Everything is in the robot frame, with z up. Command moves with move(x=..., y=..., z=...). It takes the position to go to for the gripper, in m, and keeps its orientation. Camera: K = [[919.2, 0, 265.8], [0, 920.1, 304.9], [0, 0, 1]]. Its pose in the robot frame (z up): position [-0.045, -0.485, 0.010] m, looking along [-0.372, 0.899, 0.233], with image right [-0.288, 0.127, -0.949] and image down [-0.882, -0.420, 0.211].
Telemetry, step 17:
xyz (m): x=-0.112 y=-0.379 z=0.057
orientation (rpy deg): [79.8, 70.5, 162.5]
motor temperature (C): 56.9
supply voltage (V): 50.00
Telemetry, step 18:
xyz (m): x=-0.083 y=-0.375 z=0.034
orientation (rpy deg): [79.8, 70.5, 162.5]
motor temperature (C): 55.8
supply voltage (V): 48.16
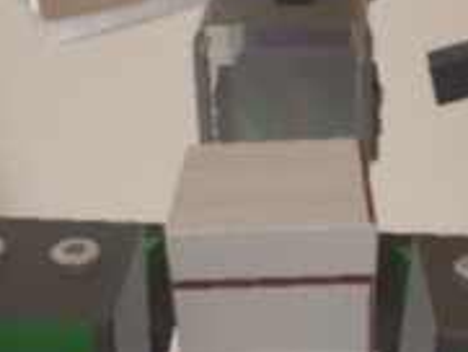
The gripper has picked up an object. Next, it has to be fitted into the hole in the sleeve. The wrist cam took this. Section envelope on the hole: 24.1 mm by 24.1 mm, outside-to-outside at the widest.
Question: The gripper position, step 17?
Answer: x=-0.112 y=-0.379 z=0.057
